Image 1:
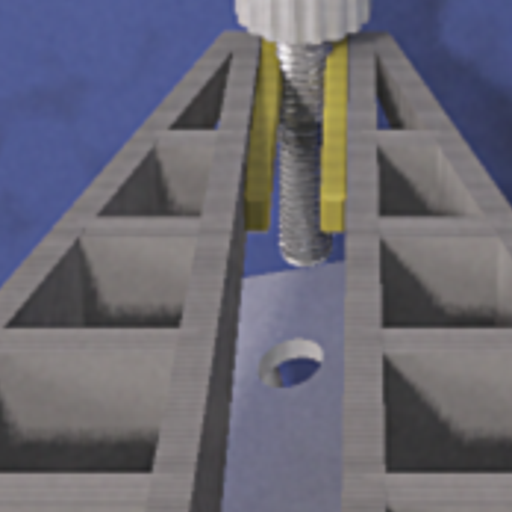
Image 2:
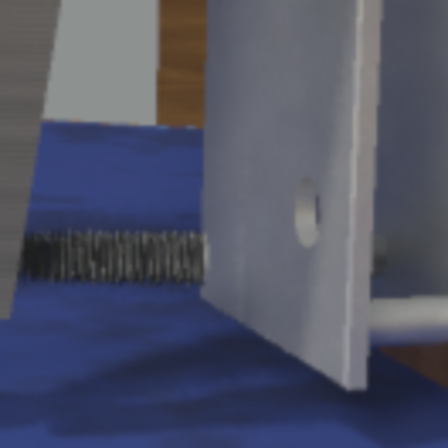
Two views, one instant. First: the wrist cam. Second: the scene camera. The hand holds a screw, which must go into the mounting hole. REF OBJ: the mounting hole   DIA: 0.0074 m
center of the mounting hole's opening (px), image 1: (289, 363)
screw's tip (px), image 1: (306, 250)
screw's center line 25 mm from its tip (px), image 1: (304, 50)
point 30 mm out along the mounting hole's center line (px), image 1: (228, 127)
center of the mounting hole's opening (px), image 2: (307, 212)
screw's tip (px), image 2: (204, 259)
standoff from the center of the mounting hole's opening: 9.9 mm
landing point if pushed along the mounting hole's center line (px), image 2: (292, 256)
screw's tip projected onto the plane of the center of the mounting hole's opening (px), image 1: (325, 323)

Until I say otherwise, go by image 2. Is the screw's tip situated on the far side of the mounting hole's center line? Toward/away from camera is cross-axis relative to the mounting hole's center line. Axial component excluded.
yes

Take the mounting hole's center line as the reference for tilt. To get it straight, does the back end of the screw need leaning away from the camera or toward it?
Toward the camera

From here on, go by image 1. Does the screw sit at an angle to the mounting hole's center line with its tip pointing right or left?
left
